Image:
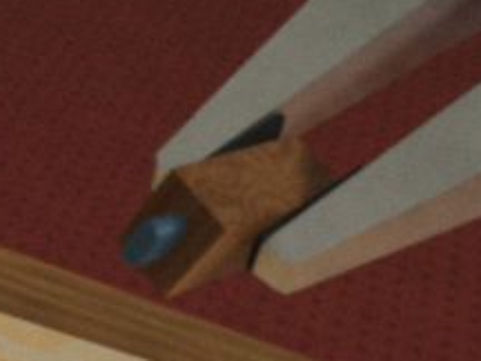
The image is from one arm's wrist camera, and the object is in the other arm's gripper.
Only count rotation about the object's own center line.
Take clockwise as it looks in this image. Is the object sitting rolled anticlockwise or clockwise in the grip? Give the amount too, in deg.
Clockwise, 12°
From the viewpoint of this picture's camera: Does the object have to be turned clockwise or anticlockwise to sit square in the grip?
Anticlockwise
